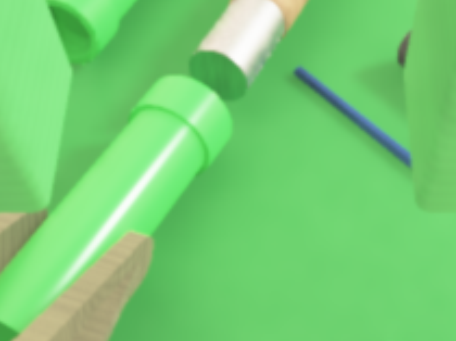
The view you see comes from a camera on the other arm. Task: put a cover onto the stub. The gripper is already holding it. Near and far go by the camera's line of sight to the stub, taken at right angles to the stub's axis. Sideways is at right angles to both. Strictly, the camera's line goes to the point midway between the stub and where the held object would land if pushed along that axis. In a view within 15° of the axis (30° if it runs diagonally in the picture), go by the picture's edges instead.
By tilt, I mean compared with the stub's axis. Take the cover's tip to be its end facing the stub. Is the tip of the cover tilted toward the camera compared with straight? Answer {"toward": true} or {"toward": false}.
{"toward": true}
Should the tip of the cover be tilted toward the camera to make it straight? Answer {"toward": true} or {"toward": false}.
{"toward": false}
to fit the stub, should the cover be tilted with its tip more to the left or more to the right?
left
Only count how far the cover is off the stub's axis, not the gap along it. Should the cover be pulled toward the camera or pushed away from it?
pulled
